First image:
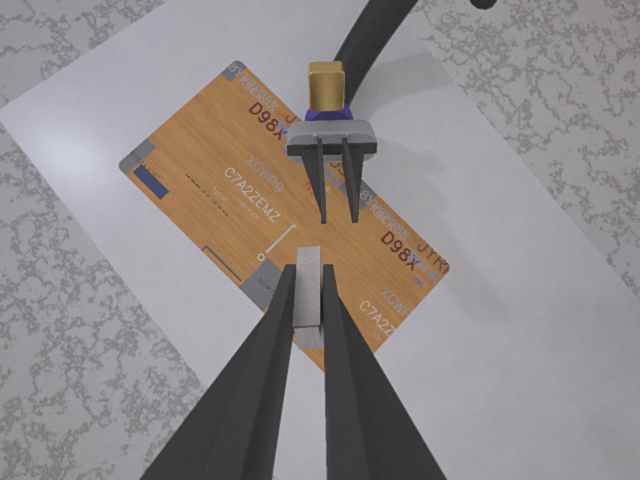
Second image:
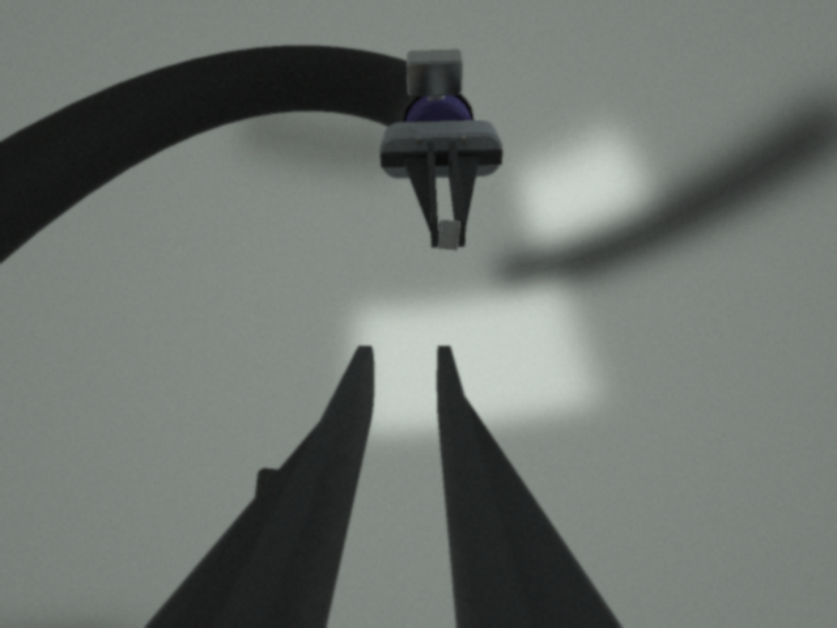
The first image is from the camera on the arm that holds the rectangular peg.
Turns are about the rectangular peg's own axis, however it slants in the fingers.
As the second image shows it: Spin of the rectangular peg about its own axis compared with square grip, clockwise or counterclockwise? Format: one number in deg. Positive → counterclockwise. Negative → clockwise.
-6.2
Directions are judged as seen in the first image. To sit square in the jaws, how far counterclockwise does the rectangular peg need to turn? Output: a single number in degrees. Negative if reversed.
-6.2
